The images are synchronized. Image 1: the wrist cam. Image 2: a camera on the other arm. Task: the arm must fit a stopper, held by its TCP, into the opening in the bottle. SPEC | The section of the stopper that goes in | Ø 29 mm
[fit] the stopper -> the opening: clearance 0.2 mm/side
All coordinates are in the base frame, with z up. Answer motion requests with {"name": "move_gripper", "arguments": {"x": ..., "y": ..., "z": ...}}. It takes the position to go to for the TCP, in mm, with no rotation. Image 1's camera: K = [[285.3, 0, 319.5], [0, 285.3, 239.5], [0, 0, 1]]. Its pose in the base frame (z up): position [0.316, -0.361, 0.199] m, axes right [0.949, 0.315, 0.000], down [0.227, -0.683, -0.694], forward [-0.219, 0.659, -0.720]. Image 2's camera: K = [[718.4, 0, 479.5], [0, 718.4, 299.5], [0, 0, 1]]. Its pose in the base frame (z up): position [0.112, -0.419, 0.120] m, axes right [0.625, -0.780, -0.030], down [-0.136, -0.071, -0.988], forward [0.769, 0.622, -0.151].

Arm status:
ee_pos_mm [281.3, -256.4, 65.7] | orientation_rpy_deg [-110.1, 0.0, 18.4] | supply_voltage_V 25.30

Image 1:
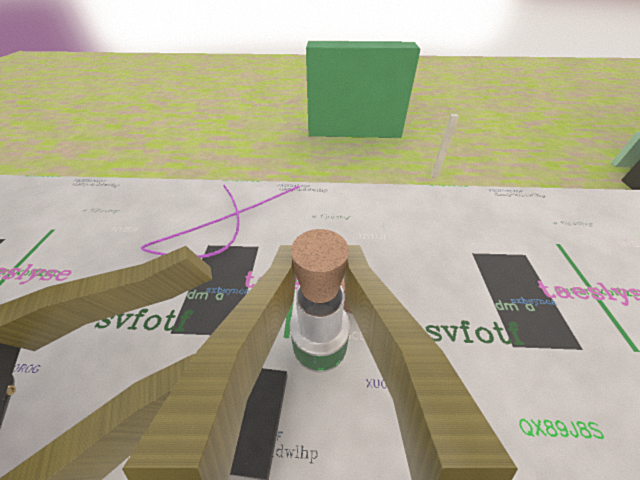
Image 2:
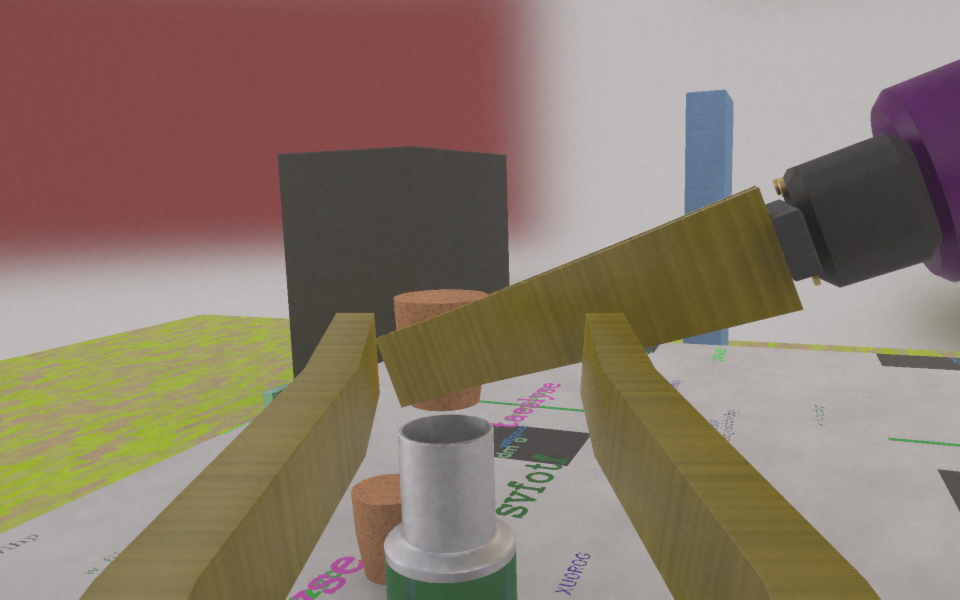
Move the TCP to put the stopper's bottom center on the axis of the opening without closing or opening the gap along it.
{"name": "move_gripper", "arguments": {"x": 281.3, "y": -256.4, "z": 65.7}}
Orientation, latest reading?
[-110.1, 0.0, 18.4]
